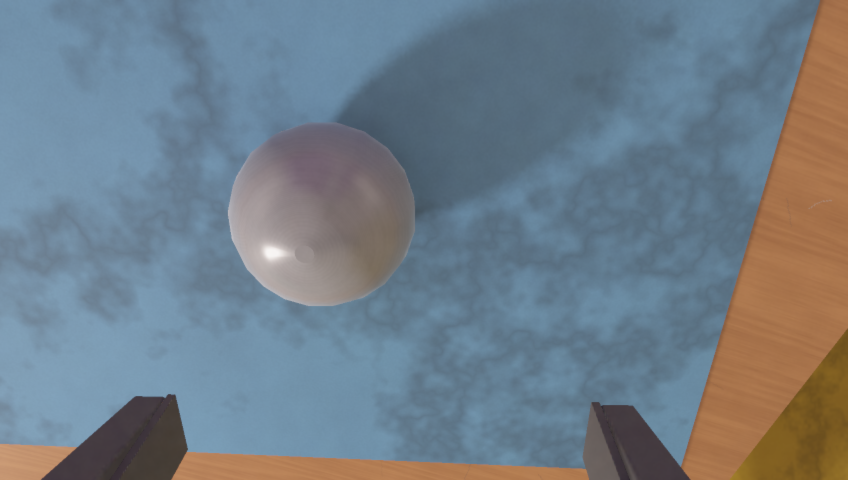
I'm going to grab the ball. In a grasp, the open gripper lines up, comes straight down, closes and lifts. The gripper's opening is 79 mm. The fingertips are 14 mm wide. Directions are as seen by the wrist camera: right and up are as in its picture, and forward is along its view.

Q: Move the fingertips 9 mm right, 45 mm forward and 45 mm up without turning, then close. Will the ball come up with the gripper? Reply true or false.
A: false
